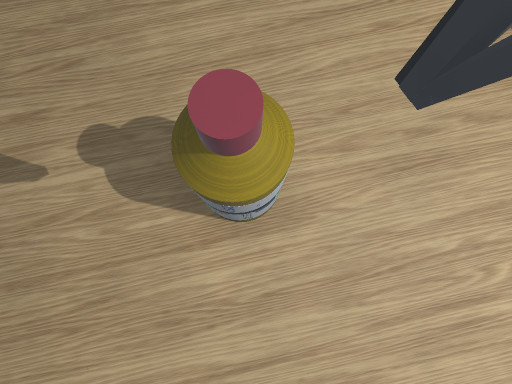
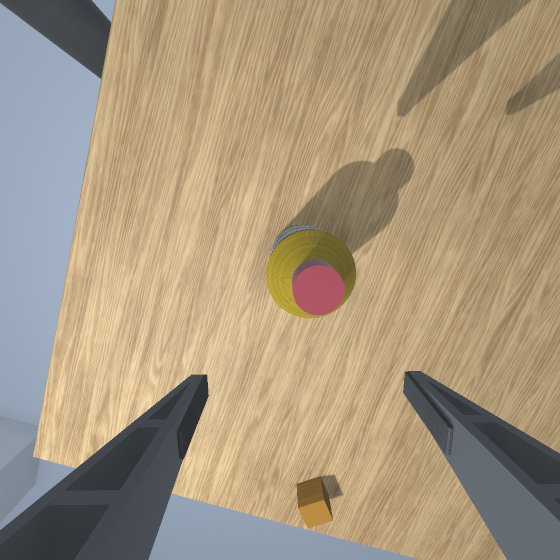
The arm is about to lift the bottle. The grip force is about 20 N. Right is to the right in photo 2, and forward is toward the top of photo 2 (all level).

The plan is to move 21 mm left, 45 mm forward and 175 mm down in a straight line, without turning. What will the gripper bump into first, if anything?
The bottle
